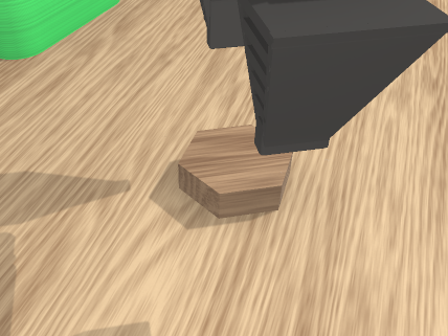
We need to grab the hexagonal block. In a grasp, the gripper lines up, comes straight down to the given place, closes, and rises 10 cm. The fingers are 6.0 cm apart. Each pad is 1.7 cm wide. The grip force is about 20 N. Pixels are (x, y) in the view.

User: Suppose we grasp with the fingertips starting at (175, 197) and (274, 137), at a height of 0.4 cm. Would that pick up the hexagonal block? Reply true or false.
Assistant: true
